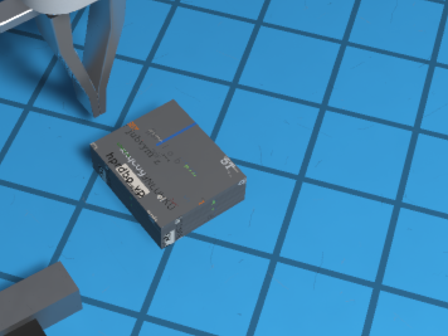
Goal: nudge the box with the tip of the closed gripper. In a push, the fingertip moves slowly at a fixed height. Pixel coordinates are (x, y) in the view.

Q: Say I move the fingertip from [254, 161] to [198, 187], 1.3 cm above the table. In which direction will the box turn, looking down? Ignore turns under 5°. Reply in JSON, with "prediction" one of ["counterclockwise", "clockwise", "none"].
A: {"prediction": "clockwise"}
